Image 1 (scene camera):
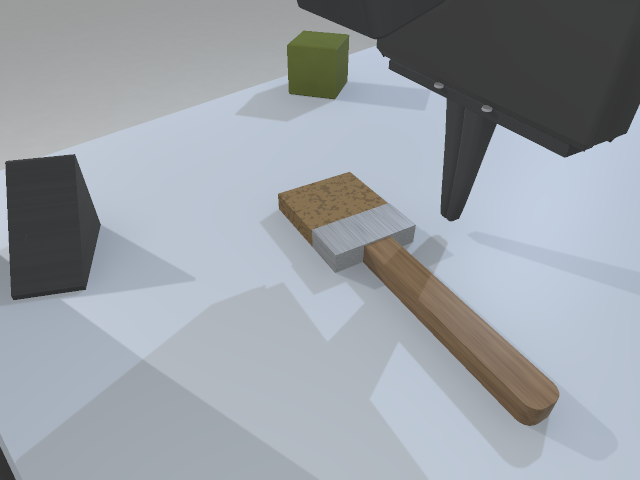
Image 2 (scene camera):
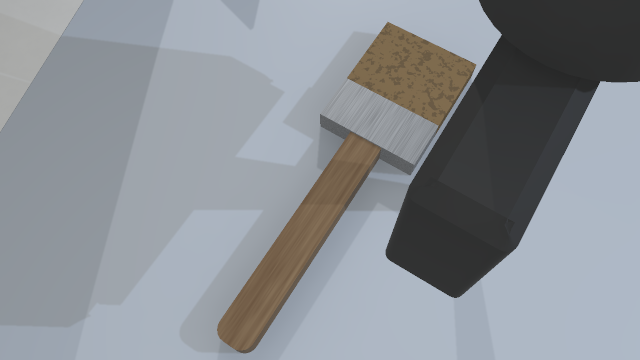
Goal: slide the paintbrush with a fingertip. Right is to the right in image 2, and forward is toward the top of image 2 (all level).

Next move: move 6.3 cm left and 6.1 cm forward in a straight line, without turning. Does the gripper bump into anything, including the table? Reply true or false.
true
